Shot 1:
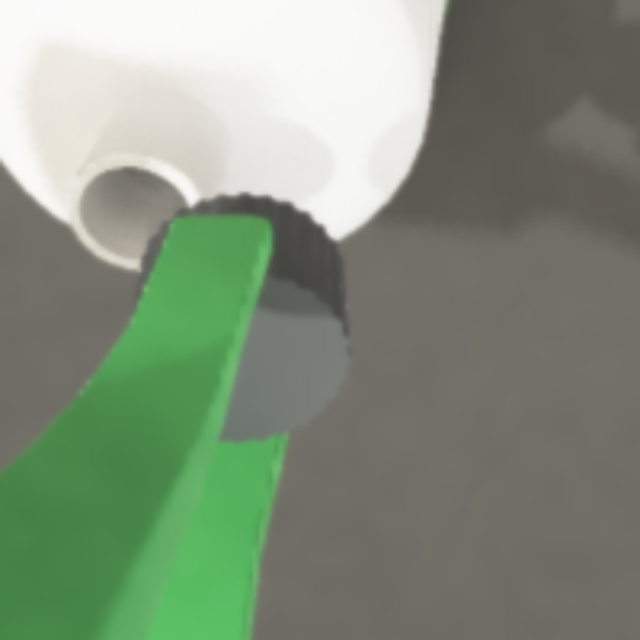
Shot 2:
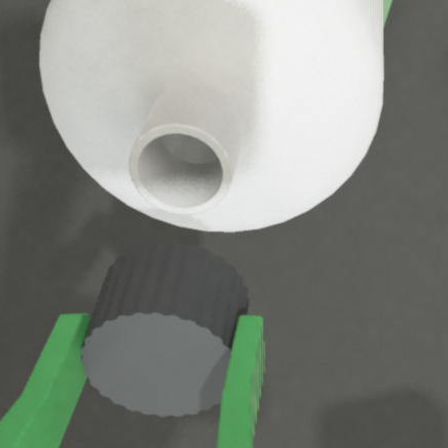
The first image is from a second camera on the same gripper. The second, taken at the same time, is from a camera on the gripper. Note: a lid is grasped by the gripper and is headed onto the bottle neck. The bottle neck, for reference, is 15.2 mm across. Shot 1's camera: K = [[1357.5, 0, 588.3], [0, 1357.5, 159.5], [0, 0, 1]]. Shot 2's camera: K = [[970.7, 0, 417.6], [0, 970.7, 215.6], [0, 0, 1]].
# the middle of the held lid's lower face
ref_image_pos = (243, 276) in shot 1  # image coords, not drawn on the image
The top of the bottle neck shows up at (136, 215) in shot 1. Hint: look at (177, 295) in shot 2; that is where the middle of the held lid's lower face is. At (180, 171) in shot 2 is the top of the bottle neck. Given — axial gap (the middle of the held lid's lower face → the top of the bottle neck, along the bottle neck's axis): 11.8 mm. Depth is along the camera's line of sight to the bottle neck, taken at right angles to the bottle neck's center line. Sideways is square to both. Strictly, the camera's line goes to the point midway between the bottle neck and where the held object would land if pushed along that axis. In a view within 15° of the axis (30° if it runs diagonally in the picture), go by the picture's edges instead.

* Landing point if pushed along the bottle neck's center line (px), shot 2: (191, 251)
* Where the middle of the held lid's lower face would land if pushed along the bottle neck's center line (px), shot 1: (263, 214)
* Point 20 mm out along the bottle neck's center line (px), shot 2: (152, 243)
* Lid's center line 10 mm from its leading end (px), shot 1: (241, 336)
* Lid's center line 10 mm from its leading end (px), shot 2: (164, 346)
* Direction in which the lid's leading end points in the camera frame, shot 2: [-0.02, -0.63, 0.77]
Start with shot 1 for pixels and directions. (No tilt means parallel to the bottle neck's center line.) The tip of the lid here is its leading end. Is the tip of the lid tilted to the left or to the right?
The tip is tilted to the left.
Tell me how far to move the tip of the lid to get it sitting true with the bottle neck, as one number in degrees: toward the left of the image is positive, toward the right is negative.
-9°
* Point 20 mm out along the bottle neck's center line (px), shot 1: (84, 325)
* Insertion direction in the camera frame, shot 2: [-0.03, -0.50, 0.86]
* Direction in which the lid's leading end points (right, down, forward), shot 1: [-0.19, -0.51, 0.84]
